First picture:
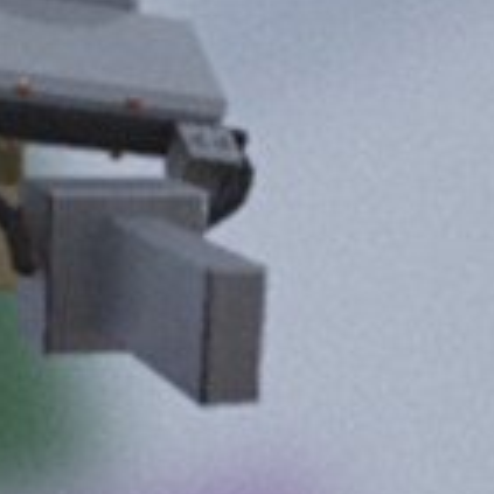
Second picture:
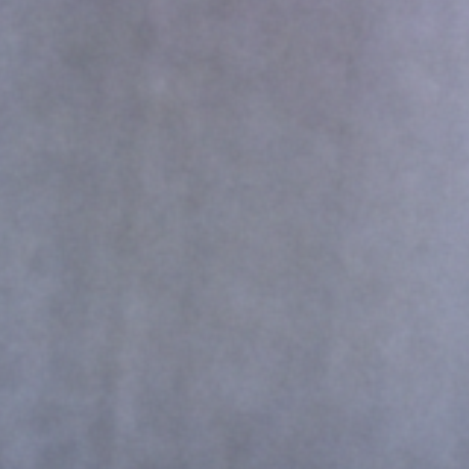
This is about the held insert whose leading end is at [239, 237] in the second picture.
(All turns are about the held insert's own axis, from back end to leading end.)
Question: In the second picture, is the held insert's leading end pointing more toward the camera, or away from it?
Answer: away
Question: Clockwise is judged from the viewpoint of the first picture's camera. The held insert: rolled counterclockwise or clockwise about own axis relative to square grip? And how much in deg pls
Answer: 6° counterclockwise
